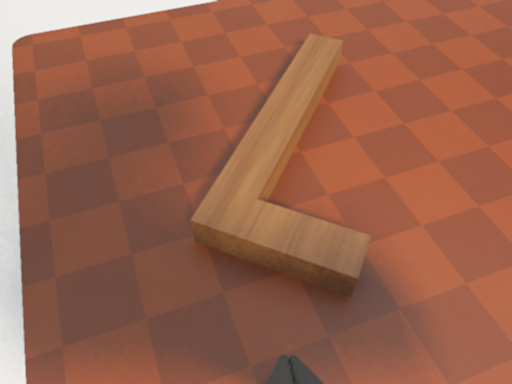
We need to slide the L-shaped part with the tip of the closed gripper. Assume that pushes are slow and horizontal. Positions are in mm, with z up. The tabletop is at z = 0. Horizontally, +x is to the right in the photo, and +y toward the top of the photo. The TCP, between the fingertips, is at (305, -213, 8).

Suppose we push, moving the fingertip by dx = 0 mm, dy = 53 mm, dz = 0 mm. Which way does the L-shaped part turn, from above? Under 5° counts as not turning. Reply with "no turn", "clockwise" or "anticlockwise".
no turn
